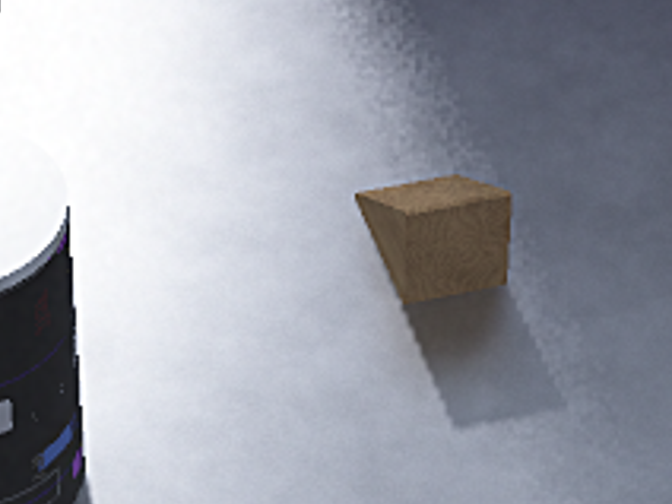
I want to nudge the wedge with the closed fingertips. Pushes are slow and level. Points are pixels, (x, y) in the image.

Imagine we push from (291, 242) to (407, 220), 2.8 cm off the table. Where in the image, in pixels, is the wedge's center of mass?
(438, 226)

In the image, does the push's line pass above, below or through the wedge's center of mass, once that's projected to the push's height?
Below it

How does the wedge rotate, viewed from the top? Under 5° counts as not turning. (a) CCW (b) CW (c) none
a
